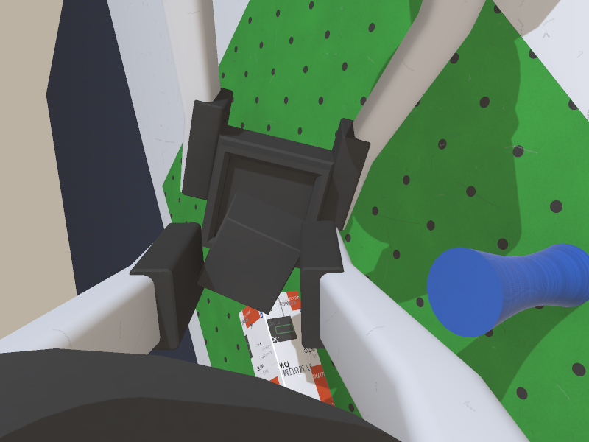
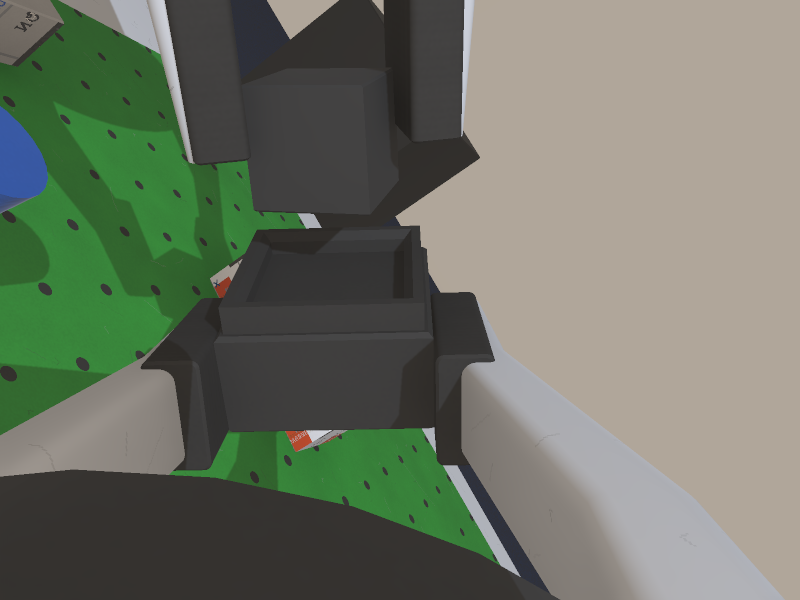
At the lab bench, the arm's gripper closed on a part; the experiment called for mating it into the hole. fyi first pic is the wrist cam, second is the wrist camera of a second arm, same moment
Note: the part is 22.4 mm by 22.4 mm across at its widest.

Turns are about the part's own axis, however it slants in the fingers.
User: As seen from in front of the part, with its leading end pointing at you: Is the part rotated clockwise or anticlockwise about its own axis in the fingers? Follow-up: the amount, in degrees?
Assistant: Anticlockwise, 27°
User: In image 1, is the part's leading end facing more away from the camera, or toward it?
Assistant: Away
